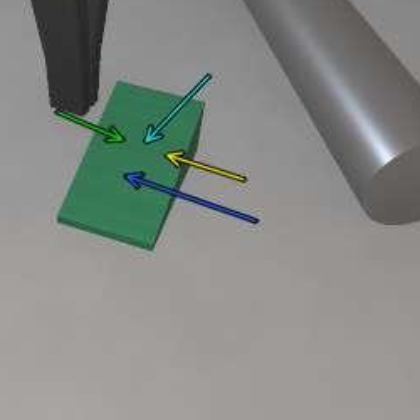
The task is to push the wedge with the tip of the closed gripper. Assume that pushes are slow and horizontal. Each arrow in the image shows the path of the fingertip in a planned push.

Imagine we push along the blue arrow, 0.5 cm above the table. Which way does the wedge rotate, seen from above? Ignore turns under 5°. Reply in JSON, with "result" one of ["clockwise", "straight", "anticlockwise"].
{"result": "clockwise"}

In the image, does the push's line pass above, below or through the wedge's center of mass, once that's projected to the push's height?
Below it

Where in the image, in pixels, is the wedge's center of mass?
[139, 155]

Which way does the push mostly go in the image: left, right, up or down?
left
